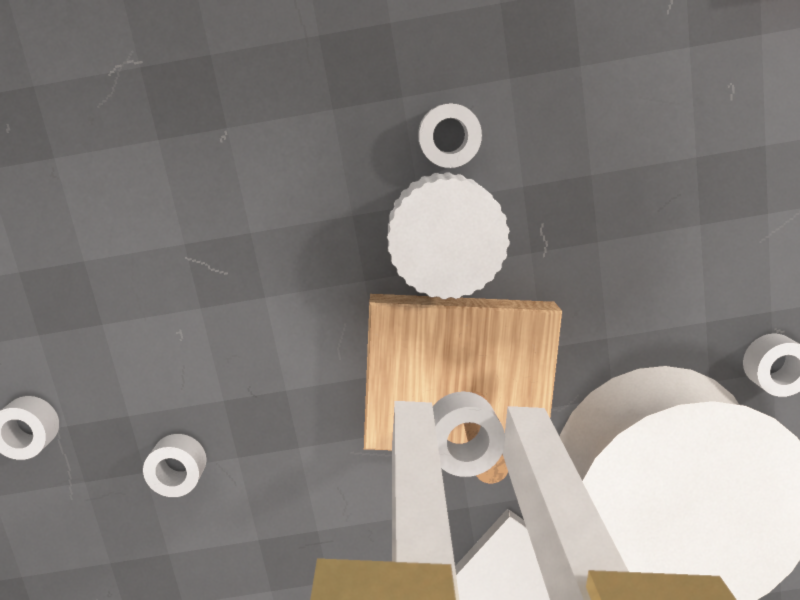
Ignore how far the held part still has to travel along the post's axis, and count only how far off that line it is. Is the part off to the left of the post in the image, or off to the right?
It's off to the left.
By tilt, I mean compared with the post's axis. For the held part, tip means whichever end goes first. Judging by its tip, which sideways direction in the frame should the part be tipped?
Right
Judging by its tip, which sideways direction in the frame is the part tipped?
Left
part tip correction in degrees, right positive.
4.8
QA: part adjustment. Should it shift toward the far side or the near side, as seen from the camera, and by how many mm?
Far side, 14.1 mm
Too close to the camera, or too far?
Too close.
